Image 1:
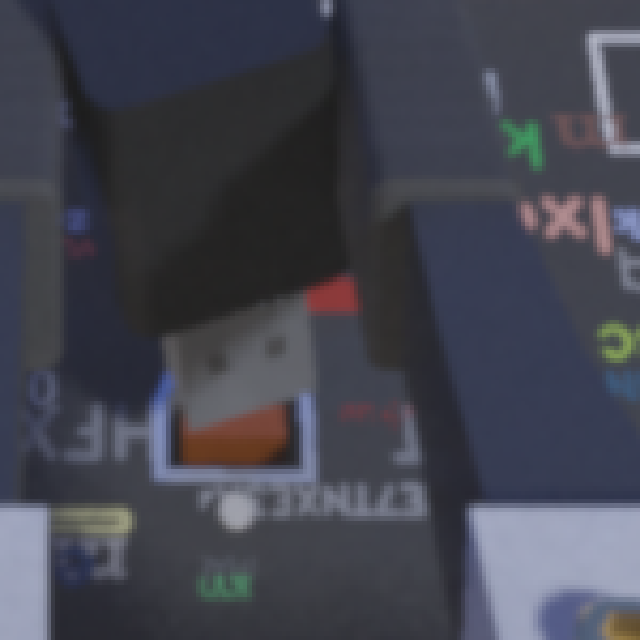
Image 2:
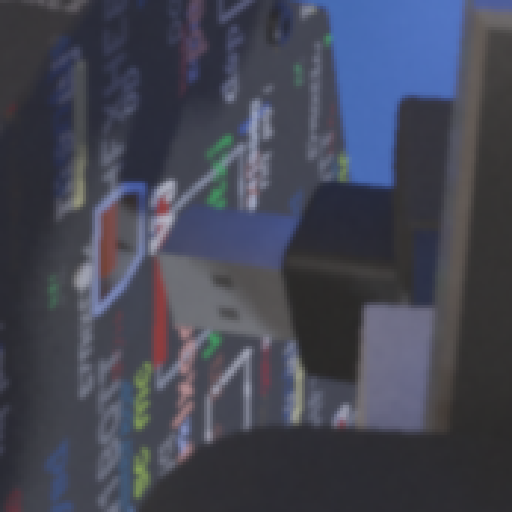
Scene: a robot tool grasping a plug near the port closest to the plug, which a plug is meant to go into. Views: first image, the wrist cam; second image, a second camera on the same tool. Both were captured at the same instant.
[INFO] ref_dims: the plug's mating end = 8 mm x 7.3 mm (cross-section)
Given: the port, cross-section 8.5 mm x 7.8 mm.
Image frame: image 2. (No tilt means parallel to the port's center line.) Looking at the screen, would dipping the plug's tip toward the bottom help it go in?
No
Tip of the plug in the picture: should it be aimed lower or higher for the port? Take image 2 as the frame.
higher
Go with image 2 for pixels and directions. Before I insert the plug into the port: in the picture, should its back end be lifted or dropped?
Dropped
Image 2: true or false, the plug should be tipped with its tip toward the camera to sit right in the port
true
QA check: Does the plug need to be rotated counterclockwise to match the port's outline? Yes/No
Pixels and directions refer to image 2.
No
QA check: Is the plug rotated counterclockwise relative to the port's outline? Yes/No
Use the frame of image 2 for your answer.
Yes
